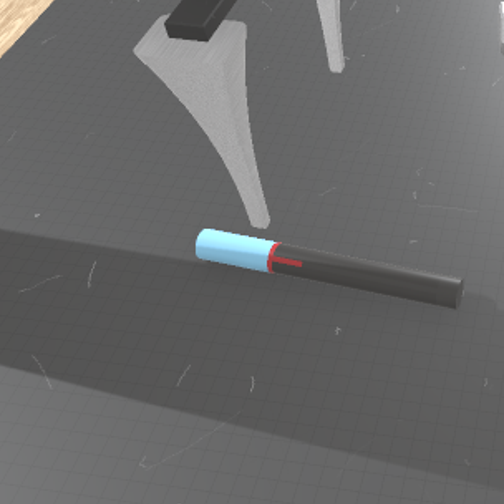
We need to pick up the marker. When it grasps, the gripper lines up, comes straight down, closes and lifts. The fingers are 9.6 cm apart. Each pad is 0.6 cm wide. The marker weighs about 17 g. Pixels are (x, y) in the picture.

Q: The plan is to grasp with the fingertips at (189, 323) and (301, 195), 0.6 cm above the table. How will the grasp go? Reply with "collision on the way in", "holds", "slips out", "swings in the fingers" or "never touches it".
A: holds
